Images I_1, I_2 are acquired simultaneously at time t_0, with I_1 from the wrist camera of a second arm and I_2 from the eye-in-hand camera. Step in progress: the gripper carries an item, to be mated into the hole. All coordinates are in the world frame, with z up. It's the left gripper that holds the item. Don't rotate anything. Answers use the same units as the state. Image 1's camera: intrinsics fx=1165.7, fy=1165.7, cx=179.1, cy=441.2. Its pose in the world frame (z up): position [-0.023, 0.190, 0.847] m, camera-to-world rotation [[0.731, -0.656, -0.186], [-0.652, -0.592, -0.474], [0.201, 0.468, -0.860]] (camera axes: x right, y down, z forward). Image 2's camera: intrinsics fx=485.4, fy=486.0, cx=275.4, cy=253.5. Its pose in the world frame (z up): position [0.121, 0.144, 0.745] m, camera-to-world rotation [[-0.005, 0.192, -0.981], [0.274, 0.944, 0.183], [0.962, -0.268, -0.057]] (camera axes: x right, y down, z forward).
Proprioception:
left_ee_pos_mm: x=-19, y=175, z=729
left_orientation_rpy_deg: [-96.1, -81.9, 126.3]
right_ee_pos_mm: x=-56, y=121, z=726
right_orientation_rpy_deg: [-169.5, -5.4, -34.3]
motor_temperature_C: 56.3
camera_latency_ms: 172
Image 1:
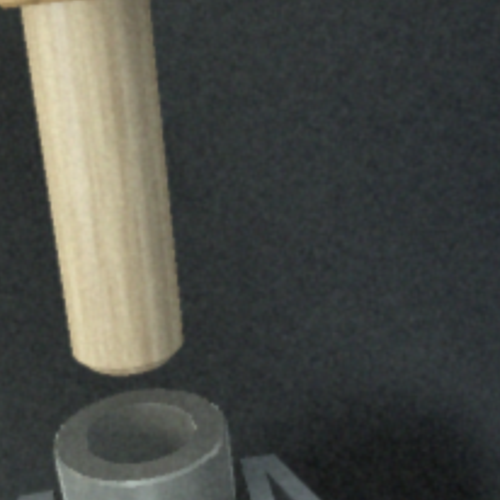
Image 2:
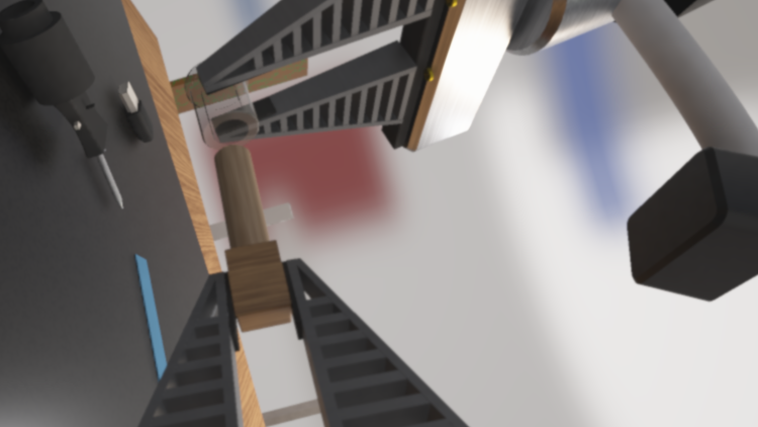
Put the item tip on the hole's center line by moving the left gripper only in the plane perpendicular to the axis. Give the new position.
x=-19, y=175, z=731
